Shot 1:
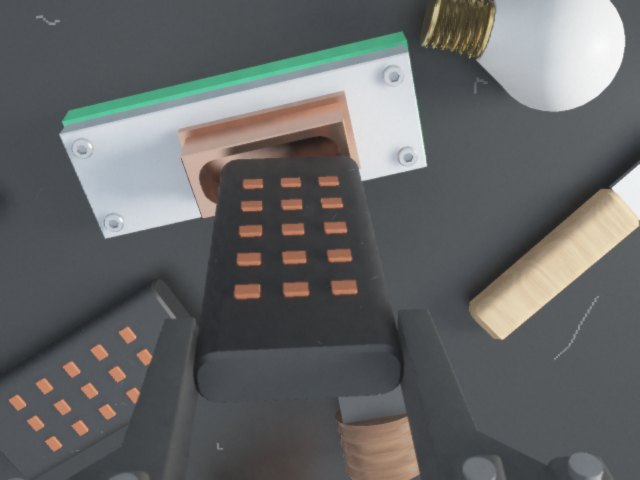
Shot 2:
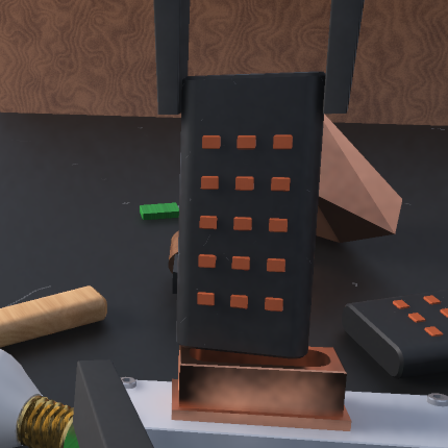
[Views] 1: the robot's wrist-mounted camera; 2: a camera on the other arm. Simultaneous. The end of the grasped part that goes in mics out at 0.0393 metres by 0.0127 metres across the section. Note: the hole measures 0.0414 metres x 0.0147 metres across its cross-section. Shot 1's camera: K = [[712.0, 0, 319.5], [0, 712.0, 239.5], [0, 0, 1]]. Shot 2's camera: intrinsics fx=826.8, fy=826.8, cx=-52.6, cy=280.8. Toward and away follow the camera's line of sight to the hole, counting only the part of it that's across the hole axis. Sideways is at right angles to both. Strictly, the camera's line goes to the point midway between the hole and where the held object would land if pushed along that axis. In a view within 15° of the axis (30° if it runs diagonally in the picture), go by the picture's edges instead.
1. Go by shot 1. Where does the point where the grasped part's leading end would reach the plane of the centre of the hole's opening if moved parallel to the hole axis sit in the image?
[290, 174]
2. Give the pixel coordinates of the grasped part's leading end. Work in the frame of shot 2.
[240, 347]
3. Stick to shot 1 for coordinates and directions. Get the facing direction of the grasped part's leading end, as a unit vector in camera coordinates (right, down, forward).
[-0.06, -0.52, 0.85]
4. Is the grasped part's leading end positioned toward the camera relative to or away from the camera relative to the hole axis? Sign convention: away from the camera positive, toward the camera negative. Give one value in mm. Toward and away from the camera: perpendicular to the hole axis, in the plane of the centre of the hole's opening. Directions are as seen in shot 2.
1.7
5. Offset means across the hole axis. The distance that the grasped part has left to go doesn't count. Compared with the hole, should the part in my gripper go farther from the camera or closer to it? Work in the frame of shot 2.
It should go closer to the camera.
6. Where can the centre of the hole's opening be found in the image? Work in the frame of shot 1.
[270, 171]
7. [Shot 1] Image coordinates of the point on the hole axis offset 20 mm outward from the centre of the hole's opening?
[269, 203]
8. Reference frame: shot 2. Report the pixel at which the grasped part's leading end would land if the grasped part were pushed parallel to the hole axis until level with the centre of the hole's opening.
[239, 352]
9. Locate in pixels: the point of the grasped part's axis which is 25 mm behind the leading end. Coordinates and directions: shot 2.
[243, 271]
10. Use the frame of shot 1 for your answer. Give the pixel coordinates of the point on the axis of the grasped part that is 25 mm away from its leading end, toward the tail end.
[292, 219]
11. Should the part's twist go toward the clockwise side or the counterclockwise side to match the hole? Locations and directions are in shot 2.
counterclockwise
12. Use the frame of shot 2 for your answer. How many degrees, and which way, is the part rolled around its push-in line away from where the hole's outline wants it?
12° clockwise.
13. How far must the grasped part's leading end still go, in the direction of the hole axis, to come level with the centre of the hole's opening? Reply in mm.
1.5 mm
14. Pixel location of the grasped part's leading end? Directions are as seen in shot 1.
[290, 176]
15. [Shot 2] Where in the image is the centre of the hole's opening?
[258, 355]
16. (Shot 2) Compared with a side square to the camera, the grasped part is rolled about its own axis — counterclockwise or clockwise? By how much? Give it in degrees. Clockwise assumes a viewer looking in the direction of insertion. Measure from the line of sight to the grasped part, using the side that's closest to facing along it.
7° clockwise
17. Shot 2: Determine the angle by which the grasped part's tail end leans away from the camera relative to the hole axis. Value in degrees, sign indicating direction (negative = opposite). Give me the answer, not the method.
1
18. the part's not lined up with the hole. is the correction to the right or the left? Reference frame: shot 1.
to the left
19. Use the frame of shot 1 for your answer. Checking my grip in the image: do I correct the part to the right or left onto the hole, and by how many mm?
Left, 5.6 mm
